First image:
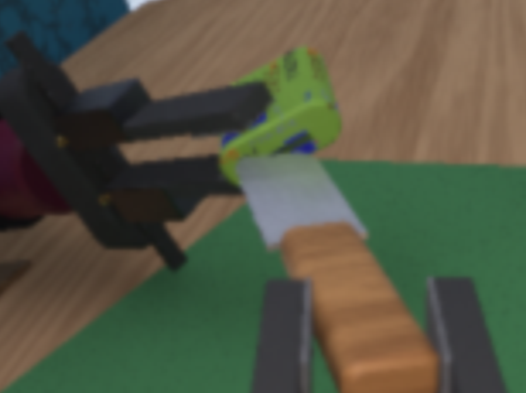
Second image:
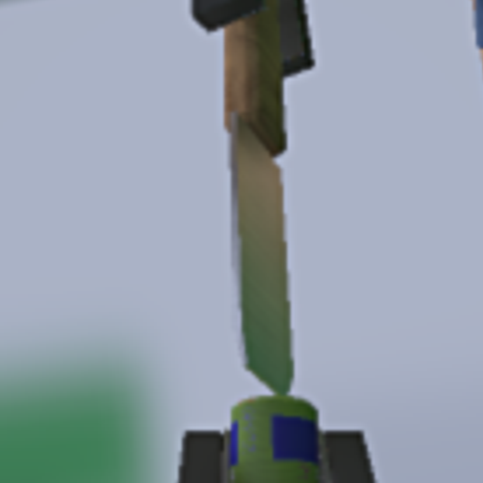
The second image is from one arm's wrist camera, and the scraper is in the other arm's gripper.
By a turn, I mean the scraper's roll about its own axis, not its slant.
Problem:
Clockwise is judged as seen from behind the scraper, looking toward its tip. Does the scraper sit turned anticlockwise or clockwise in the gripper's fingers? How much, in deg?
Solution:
anticlockwise, 1 degree
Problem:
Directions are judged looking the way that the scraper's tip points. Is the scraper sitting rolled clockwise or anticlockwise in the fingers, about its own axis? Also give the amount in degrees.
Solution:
anticlockwise, 1 degree
